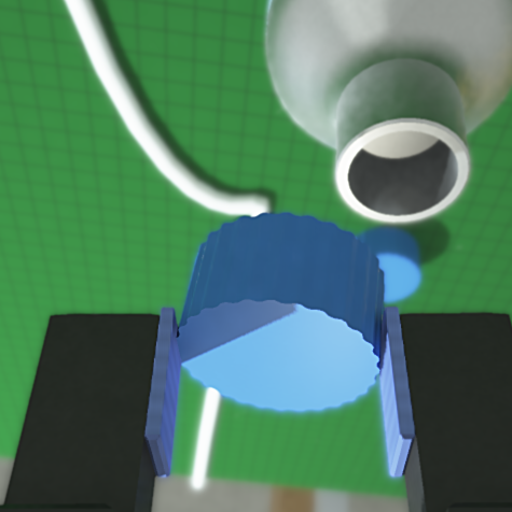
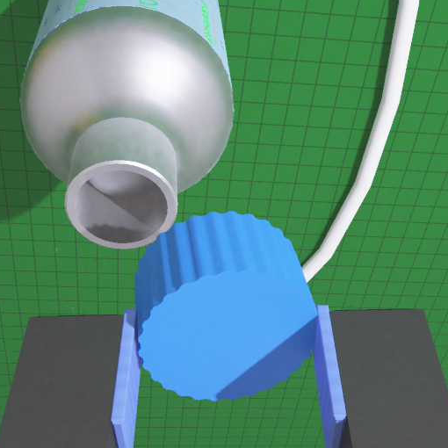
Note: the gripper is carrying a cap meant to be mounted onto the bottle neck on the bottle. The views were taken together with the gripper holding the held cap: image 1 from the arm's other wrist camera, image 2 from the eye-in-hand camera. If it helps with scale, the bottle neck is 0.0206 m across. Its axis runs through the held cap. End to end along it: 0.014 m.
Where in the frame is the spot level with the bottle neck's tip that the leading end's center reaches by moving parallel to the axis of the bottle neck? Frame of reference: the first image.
(295, 176)

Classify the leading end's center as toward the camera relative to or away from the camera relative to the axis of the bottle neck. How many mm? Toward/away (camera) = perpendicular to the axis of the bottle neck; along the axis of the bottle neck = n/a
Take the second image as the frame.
1.9 mm toward

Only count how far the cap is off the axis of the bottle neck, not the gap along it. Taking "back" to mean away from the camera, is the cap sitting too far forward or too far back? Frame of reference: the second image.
too far forward

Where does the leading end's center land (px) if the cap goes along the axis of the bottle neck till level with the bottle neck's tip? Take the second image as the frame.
(210, 199)

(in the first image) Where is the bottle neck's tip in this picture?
(402, 176)

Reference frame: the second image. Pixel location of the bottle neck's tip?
(121, 208)

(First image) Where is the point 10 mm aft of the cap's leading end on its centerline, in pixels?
(280, 338)

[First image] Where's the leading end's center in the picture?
(289, 278)

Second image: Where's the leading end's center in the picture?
(217, 278)

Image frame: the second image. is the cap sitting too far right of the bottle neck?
yes

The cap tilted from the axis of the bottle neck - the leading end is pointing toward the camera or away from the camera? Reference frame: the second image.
Away

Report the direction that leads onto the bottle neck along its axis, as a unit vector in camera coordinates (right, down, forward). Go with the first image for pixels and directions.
[0.05, -0.81, 0.58]

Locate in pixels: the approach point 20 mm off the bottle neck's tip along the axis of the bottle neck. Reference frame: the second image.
(115, 284)

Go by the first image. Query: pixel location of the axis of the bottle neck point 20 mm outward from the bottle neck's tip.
(408, 273)
